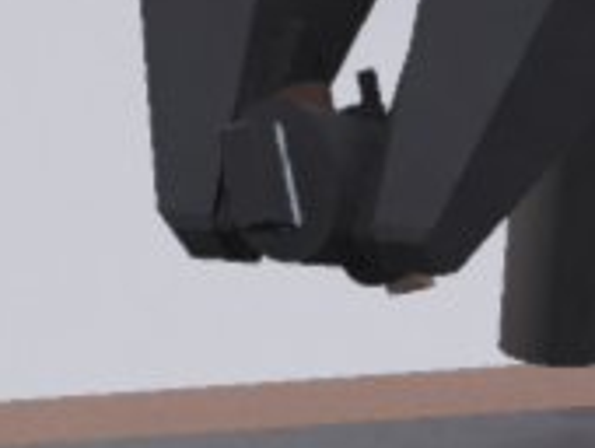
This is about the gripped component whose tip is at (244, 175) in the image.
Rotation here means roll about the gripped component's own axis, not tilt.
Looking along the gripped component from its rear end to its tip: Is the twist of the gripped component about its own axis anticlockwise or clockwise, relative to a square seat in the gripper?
Clockwise

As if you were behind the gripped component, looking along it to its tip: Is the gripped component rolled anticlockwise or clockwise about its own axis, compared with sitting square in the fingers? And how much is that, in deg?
Clockwise, 15 degrees

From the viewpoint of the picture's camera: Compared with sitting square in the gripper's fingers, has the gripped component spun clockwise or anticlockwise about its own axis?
Anticlockwise

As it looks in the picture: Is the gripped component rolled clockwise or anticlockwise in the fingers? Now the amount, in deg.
Anticlockwise, 15 degrees
